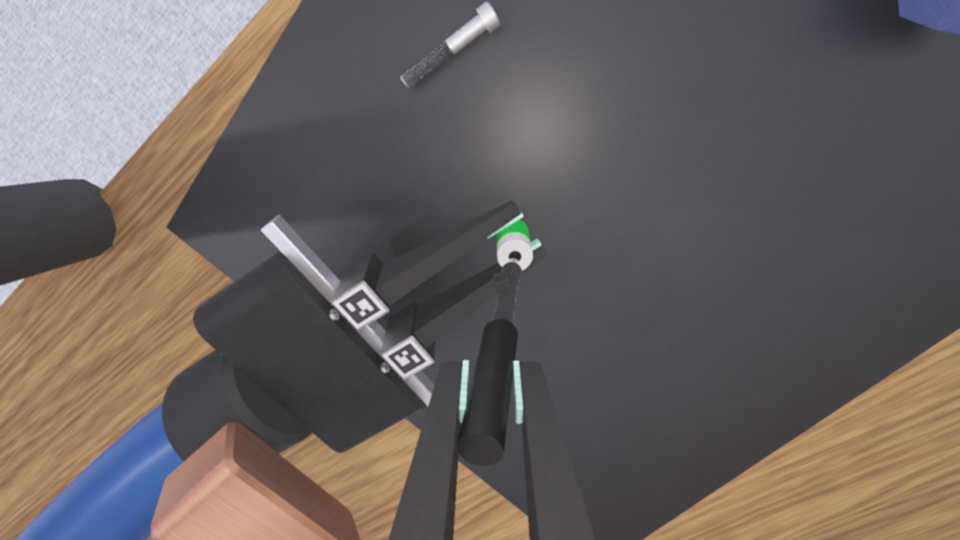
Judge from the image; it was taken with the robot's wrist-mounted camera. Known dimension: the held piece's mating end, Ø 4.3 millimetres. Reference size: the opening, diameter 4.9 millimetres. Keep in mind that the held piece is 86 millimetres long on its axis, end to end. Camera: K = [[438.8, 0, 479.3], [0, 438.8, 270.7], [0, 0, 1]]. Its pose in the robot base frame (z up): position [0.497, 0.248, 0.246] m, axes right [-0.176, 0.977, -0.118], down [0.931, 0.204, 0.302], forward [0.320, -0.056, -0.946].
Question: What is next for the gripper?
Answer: Swing the held piece's back end 7.3° right, pivoting on its tip. Move the held piece 0.1 cm right and 0.1 cm towards the camera. Then push it straight in.
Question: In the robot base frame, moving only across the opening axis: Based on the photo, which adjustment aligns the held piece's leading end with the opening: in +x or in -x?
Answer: -x
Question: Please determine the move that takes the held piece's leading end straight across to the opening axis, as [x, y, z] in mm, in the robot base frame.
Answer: [-1.5, 0.5, 0.2]
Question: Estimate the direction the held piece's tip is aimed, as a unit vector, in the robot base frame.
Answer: [-0.20, 0.00, -0.98]
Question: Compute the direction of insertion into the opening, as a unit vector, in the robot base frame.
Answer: [-0.16, -0.13, -0.98]
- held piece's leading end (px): (513,263)
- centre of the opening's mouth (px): (515,256)
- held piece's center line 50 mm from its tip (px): (498,344)
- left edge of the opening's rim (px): (508,257)
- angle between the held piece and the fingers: 7.4°
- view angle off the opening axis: 26.6°
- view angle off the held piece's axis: 28.0°
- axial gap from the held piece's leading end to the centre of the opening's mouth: 0.3 cm
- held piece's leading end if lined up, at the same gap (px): (515,259)
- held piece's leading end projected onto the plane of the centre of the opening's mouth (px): (512,260)
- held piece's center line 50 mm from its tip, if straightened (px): (521,344)
